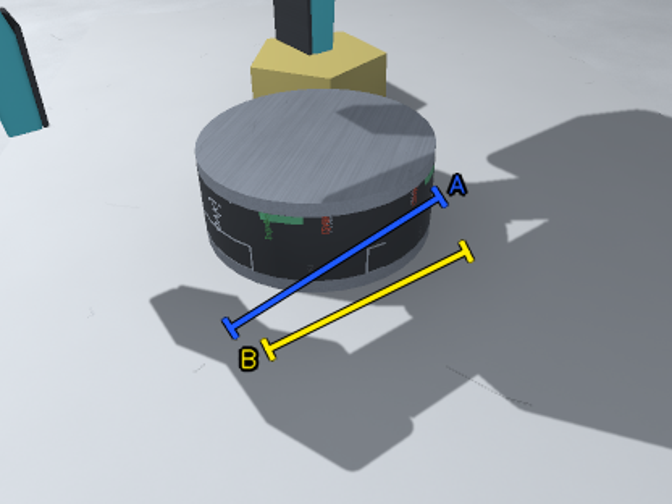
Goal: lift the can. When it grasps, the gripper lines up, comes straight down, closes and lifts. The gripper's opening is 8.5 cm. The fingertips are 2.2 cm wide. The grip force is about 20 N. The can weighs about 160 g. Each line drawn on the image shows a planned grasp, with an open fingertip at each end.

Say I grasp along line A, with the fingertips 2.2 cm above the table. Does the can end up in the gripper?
No.
